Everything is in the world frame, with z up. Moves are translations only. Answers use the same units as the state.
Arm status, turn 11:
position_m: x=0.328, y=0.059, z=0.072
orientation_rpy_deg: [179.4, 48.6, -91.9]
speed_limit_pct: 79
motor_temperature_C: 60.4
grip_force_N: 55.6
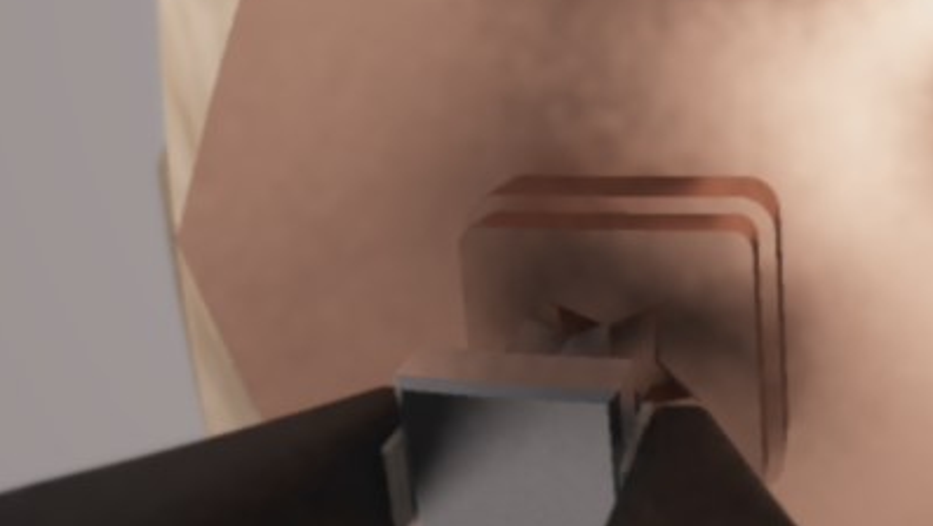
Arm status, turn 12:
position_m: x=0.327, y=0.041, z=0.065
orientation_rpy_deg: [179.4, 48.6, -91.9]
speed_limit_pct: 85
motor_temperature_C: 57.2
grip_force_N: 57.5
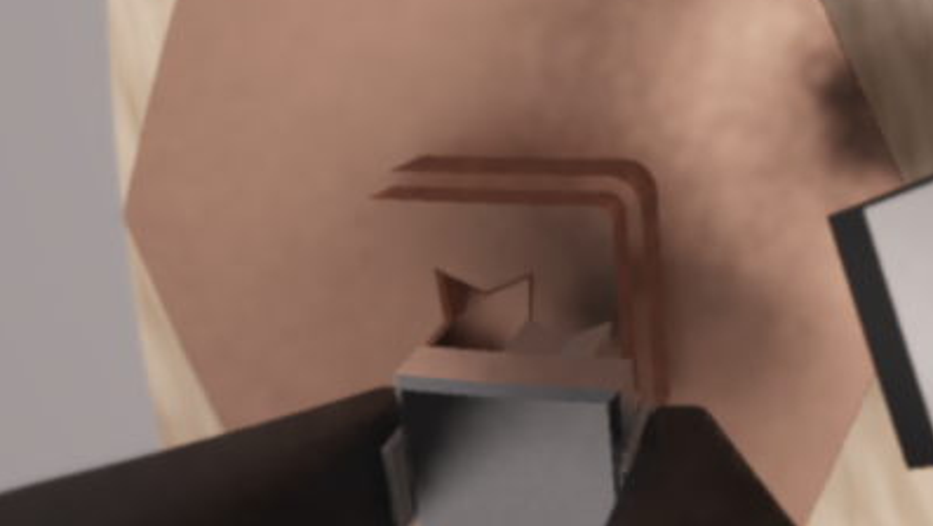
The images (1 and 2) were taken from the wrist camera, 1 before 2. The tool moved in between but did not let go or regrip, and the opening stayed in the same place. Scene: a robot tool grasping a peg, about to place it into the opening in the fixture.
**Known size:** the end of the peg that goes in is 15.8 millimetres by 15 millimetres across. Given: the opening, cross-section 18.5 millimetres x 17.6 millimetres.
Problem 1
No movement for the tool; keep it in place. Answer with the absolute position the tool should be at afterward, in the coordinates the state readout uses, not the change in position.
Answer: x=0.327, y=0.041, z=0.065
